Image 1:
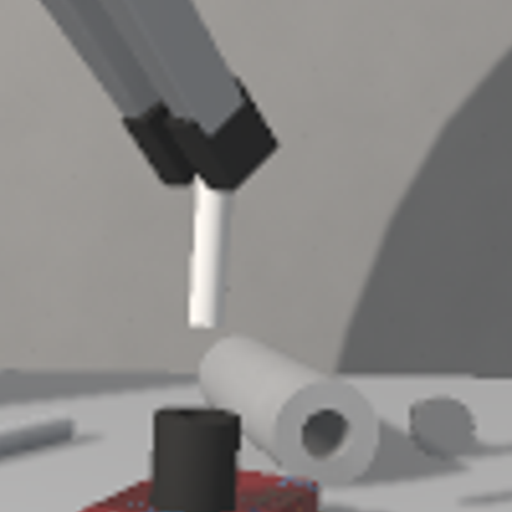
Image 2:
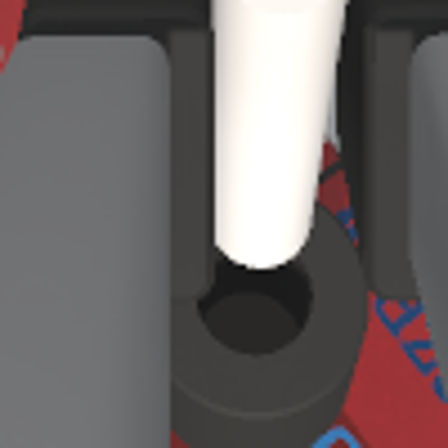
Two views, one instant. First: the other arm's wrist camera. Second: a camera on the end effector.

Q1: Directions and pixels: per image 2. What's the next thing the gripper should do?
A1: It's lined up and straight, so guide it straight in.
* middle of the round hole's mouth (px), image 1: [198, 414]
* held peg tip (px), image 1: [206, 324]
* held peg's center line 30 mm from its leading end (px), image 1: [215, 192]
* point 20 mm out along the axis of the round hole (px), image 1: [204, 328]
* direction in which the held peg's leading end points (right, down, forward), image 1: [-0.07, 0.98, 0.17]
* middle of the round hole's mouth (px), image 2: [254, 293]
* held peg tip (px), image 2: [259, 214]
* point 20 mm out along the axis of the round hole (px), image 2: [260, 226]
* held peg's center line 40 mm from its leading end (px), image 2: [275, 22]
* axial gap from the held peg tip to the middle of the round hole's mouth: 20.9 mm
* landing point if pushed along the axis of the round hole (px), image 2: [252, 285]
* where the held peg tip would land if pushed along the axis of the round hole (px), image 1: [200, 413]
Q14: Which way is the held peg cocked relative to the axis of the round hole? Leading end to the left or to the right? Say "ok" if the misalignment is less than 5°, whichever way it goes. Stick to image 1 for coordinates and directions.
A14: ok
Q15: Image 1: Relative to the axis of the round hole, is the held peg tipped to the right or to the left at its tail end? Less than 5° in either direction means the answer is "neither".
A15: neither
